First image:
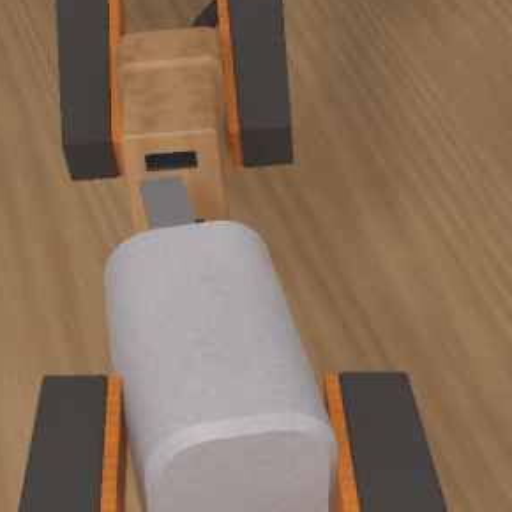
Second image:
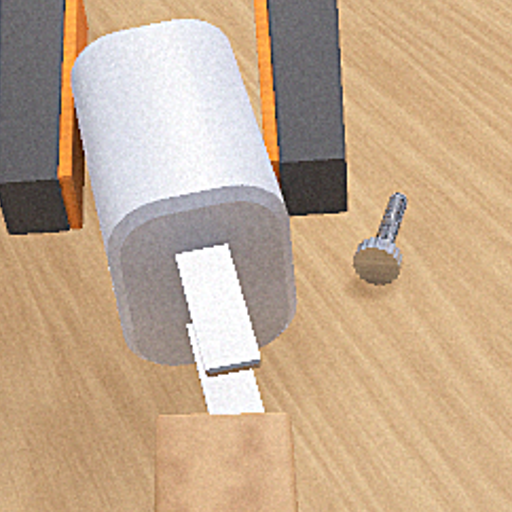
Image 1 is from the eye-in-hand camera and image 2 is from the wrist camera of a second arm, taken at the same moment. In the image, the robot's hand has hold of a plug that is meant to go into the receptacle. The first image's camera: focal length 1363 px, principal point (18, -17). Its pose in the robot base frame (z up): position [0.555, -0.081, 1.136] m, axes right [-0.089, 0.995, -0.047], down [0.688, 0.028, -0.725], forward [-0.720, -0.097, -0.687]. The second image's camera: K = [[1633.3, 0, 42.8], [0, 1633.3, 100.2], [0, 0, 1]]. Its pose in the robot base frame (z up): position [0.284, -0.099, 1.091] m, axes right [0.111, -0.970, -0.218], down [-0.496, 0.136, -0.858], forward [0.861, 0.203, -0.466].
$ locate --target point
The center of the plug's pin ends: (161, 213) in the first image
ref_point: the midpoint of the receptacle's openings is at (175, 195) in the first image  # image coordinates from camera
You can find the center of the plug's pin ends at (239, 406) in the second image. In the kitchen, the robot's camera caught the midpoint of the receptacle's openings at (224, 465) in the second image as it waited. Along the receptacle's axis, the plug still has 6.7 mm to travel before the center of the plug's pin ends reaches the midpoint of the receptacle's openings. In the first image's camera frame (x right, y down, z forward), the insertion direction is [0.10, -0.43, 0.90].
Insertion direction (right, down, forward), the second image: [-0.04, 0.74, -0.68]
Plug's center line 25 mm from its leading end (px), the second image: (196, 251)
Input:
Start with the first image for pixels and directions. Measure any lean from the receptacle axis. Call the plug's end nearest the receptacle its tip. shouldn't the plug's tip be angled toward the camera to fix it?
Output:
no
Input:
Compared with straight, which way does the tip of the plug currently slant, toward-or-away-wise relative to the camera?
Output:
Toward the camera
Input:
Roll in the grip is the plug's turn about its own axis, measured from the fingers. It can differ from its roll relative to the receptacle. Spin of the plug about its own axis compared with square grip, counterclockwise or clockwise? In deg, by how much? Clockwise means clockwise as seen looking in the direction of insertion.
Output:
1 deg clockwise
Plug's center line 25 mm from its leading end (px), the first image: (195, 334)
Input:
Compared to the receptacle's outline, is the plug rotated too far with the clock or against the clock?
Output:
with
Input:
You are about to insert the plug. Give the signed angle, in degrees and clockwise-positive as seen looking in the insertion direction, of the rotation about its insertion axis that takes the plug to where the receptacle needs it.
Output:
-3°
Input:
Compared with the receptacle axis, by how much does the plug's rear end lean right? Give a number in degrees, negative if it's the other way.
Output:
11
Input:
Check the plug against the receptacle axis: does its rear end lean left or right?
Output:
Right
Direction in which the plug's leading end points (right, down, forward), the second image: [0.12, 0.64, -0.76]
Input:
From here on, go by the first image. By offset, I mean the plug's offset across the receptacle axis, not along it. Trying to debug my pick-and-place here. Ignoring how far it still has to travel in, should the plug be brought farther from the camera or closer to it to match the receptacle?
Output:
Farther
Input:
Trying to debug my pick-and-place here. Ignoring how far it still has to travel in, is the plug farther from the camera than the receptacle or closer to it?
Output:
Closer
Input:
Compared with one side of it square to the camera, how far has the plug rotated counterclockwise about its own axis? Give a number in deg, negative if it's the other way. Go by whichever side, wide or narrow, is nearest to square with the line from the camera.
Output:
-9
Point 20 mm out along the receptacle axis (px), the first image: (176, 276)
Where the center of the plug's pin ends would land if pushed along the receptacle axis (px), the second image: (241, 457)
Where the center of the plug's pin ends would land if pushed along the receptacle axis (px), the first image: (161, 187)
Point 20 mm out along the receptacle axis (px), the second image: (218, 318)
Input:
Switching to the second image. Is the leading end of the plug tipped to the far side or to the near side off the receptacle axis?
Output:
Near side
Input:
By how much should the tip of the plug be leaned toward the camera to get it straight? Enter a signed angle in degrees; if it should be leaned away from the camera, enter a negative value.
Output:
-7°
